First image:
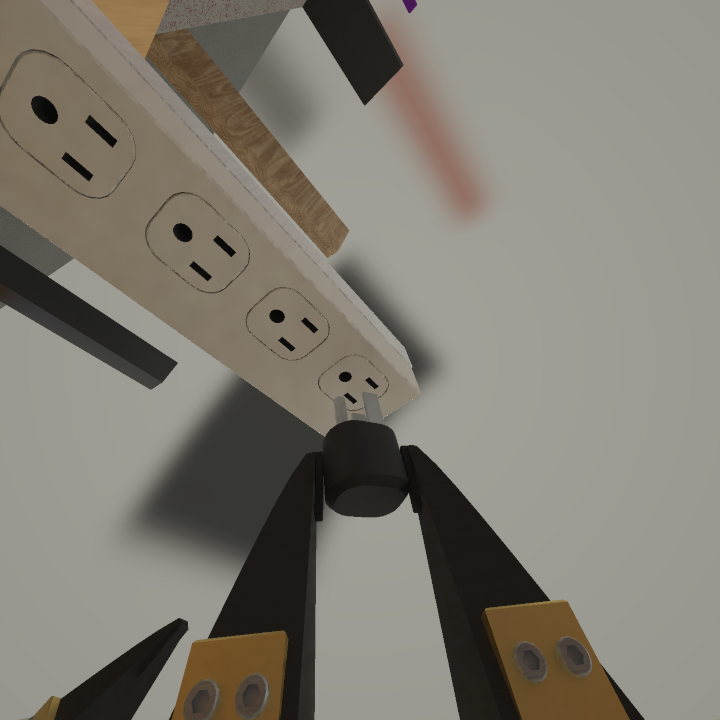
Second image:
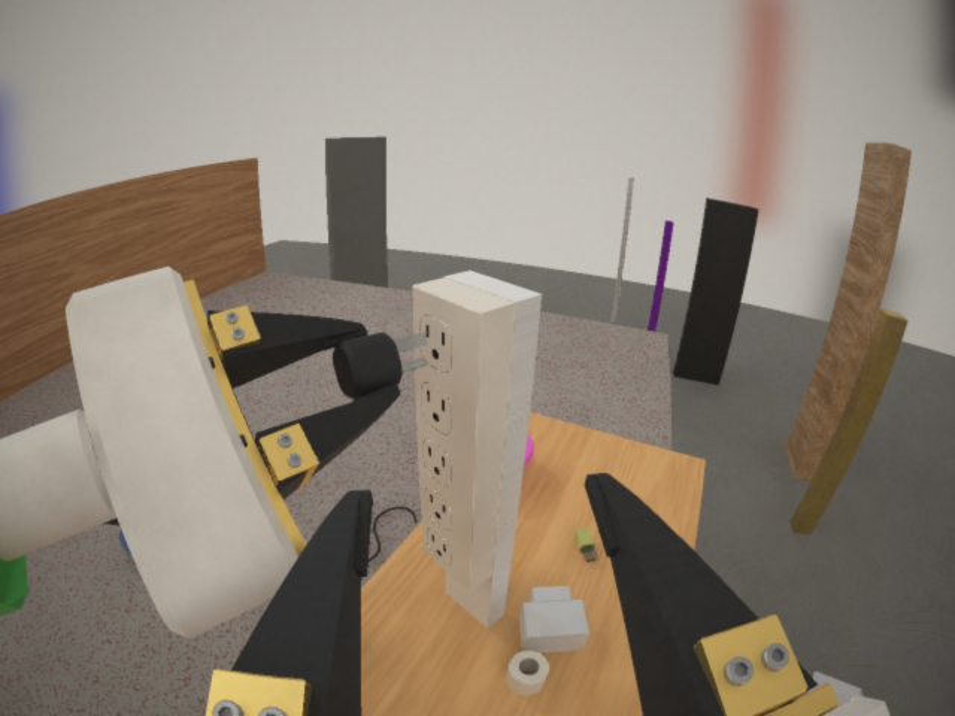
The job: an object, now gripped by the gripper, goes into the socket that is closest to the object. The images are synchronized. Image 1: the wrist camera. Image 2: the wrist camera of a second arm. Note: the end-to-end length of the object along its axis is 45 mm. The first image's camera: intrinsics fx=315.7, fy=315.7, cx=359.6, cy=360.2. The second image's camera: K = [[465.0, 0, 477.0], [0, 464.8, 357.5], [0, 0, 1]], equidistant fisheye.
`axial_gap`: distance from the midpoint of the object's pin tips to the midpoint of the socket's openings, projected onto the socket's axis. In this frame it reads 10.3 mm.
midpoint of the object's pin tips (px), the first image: [352, 402]
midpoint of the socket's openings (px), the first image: [353, 384]
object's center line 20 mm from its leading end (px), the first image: [358, 439]
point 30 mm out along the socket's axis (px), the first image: [360, 434]
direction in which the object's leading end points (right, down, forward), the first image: [-0.14, -0.60, 0.79]
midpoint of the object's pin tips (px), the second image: [421, 350]
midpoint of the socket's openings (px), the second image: [435, 344]
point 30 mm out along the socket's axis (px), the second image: [386, 360]
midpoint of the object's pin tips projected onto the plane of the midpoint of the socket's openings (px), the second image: [437, 345]
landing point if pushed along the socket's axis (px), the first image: [350, 386]
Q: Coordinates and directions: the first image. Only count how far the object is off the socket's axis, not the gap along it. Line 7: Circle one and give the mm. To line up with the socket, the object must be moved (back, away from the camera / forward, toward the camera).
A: Forward, toward the camera, 1.1 mm
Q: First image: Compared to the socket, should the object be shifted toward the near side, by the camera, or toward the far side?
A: Toward the near side, 1.1 mm.
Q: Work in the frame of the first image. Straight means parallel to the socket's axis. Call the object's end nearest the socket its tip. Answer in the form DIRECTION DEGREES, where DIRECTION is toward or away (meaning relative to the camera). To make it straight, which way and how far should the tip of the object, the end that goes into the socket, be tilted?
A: away 3.1
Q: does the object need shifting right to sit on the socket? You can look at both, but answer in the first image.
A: yes
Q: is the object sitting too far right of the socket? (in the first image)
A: no
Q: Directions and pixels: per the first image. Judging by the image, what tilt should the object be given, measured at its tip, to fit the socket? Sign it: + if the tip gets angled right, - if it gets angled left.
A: 2.5°
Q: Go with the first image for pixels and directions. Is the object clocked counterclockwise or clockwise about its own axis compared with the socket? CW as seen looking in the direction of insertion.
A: counterclockwise
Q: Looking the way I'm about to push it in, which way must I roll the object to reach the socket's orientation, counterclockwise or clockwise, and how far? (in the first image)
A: Clockwise, 29.1°.
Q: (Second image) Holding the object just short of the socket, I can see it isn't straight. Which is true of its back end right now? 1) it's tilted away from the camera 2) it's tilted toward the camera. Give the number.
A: 2
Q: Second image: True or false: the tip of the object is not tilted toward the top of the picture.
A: True
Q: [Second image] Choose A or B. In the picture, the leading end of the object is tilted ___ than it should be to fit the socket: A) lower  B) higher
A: A
